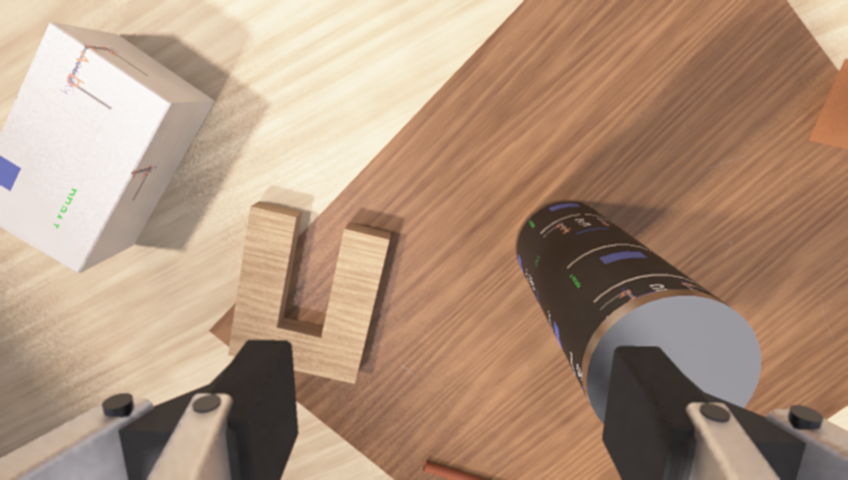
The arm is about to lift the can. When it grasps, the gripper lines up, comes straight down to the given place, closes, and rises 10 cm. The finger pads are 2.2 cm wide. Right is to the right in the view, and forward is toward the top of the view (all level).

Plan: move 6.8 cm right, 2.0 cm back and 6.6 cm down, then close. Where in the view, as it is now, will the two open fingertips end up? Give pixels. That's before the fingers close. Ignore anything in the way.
(532, 332) and (725, 335)

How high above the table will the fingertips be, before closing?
10.5 cm

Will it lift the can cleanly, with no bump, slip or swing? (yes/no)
yes
